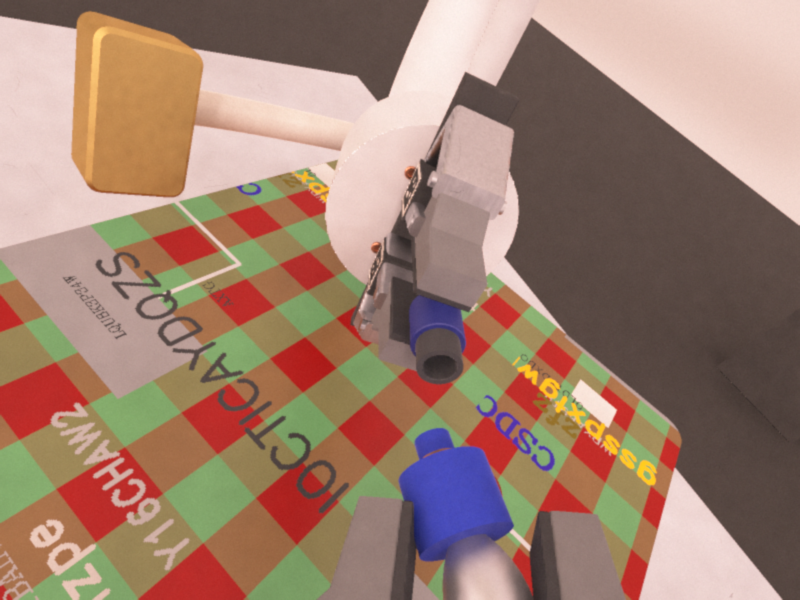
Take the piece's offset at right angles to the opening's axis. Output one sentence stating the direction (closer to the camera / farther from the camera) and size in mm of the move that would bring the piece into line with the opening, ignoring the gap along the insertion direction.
Move it 2.4 mm closer to the camera.
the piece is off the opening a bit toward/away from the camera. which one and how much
away, 2.4 mm
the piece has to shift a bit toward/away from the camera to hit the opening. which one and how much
toward, 2.4 mm
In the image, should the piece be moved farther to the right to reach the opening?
Yes
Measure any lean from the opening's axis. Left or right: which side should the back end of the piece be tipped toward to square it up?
Left
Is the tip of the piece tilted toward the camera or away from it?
toward
